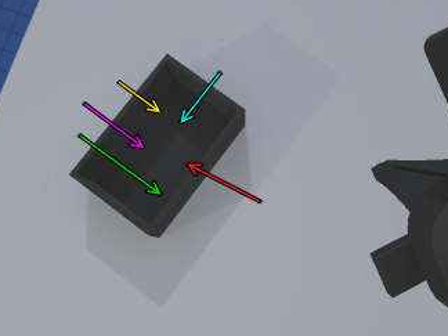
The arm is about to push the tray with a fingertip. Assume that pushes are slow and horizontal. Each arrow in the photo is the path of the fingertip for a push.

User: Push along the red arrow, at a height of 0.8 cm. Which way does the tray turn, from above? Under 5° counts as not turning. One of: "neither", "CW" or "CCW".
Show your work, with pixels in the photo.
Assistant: The push goes from (260, 201) to (188, 164).
In the photo, it goes mostly left.
The center of mass is at (164, 149).
The push's line passes through the center of mass.
Pushing left, through the center of mass, slides it with almost no turn.
Answer: neither
